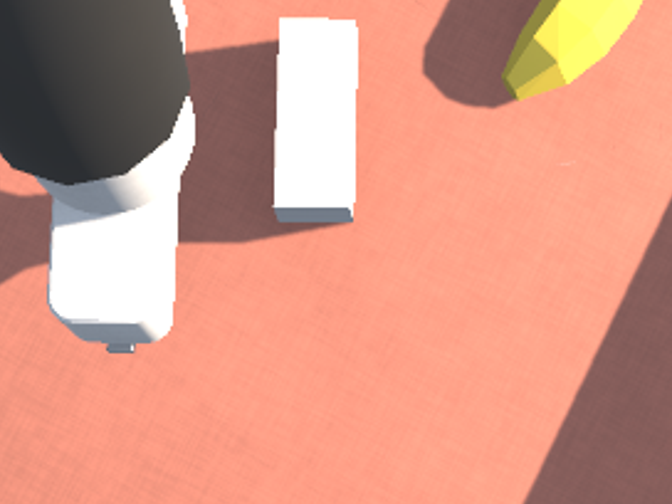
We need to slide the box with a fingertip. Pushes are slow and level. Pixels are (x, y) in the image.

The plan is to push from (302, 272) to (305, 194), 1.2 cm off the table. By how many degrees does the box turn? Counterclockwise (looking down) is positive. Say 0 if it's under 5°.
0
